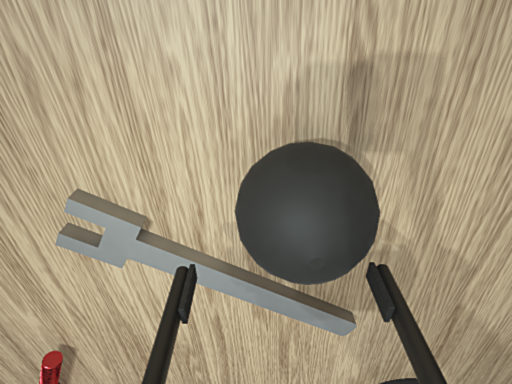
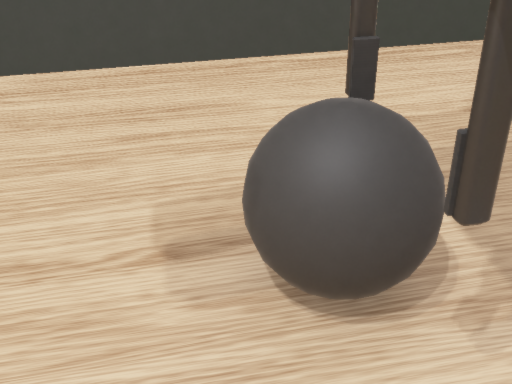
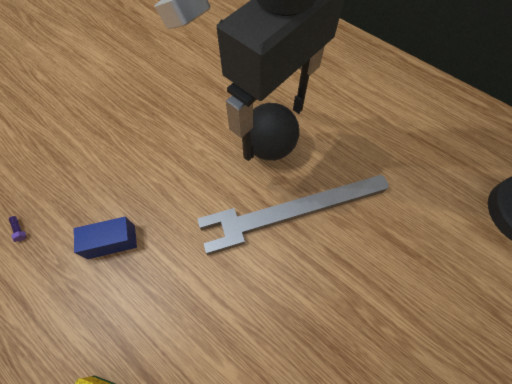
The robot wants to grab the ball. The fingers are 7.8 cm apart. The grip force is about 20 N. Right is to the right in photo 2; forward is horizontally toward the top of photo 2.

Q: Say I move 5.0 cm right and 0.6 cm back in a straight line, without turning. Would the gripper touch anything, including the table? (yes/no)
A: no
